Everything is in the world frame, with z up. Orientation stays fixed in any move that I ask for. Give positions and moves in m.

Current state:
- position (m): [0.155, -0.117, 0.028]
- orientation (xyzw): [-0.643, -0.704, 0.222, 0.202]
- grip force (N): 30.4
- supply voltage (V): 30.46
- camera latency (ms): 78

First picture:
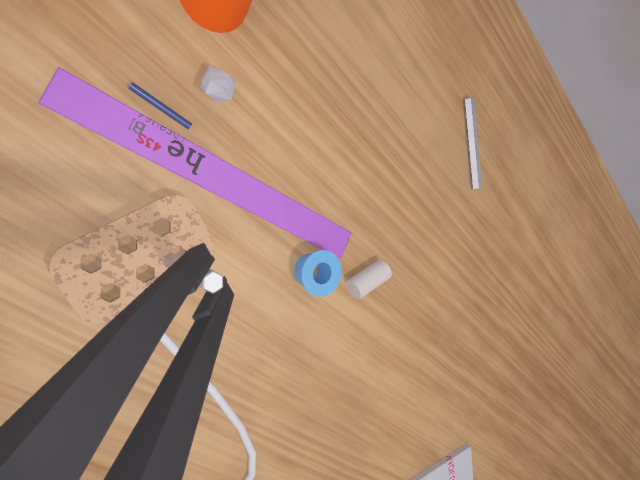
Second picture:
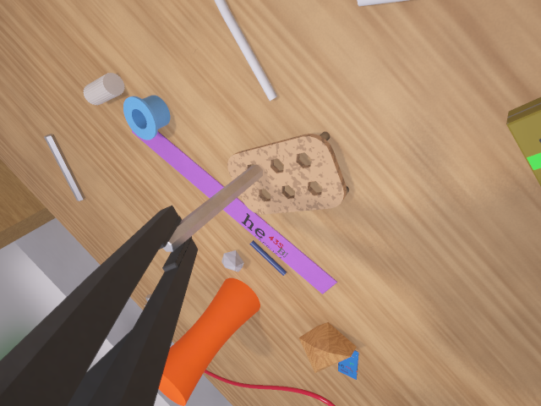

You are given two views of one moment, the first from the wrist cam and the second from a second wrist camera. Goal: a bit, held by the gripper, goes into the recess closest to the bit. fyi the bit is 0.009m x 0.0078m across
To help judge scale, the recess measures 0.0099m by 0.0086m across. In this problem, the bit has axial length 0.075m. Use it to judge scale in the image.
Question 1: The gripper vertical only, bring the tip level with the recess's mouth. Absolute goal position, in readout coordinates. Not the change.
[0.155, -0.117, 0.027]
